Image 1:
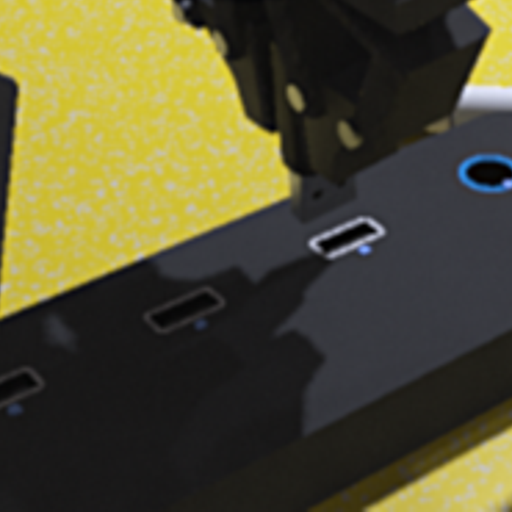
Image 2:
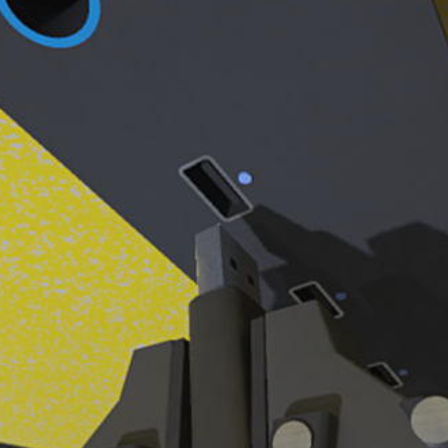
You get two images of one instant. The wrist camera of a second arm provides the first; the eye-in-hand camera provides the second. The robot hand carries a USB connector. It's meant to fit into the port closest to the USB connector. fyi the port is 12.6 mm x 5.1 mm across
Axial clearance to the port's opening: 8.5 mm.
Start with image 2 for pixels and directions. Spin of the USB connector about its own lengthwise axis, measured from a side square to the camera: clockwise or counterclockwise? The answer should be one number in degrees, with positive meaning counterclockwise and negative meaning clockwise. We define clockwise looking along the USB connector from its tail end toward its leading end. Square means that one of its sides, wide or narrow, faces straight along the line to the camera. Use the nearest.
29

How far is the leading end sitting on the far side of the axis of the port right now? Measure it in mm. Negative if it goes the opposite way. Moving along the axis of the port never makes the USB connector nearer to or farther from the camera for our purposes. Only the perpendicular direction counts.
4.3

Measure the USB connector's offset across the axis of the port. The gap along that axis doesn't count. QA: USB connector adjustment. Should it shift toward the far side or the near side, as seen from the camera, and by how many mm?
Near side, 4.3 mm

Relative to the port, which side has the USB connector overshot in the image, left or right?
Right

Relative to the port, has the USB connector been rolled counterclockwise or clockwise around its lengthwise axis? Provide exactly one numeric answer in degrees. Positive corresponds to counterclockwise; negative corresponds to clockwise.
-2

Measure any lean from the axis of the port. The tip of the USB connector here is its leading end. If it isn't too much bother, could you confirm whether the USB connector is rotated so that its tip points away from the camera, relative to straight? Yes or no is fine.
No

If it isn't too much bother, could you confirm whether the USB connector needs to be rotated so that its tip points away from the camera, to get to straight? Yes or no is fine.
Yes
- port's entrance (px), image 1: (347, 237)
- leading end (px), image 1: (324, 206)
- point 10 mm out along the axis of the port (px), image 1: (347, 192)
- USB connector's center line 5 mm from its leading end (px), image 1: (322, 185)
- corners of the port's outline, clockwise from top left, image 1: (312, 243), (365, 219), (381, 232), (328, 256)
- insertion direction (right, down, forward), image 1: [-0.01, 0.92, 0.40]
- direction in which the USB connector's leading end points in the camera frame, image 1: [0.04, 0.87, 0.50]
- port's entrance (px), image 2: (217, 190)
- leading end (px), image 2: (227, 248)
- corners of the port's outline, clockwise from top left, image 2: (181, 170), (207, 157), (251, 208), (226, 219)
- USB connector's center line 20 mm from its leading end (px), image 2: (236, 358)
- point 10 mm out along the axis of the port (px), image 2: (213, 235)
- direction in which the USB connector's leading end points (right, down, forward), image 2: [-0.07, -0.85, 0.51]
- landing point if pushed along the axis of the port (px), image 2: (229, 210)
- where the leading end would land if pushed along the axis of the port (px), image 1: (324, 244)

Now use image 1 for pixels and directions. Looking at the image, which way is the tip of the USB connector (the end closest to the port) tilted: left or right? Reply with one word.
right

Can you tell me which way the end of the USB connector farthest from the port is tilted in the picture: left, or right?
Left
